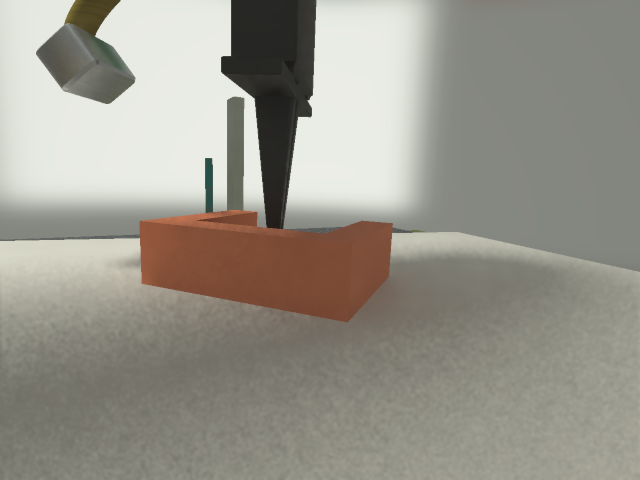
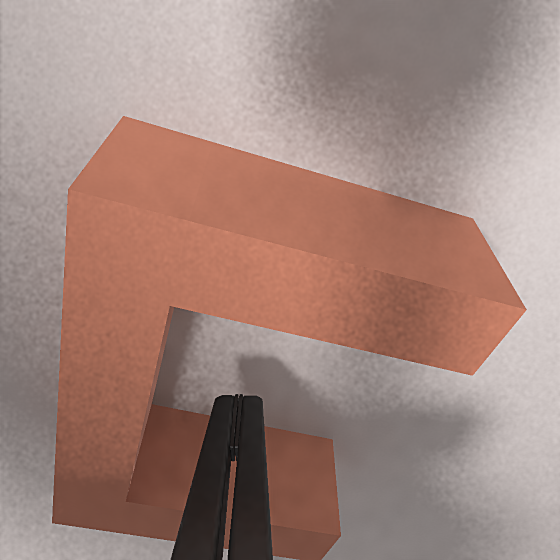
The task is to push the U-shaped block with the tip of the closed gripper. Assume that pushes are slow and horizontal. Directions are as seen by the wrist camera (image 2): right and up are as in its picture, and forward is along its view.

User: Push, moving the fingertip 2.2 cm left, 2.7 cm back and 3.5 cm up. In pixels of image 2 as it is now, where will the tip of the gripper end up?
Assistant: [107, 245]

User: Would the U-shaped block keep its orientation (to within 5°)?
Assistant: No.
